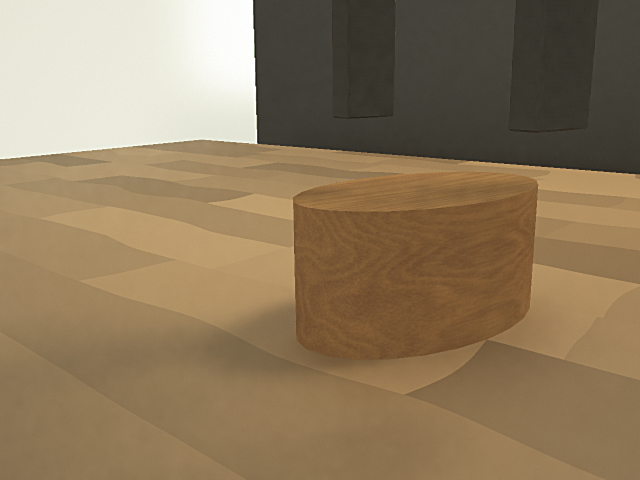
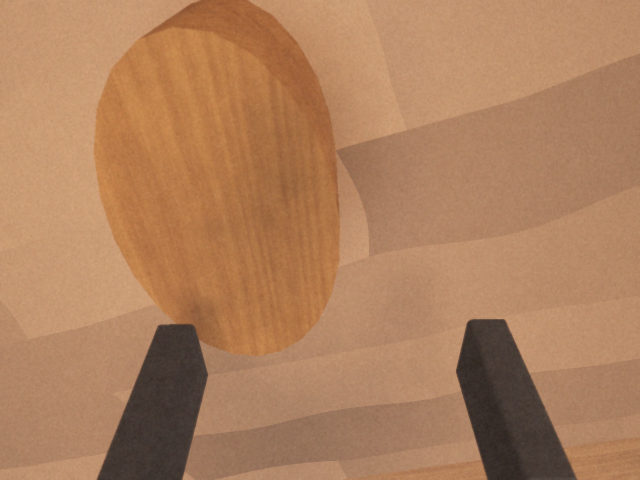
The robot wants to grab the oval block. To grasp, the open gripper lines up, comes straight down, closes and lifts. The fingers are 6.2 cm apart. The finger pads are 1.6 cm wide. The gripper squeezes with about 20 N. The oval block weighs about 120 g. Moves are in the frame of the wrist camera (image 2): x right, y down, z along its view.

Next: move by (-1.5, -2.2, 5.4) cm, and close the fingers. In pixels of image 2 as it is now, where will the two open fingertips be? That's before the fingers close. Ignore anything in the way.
(199, 252) and (371, 248)

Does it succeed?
No
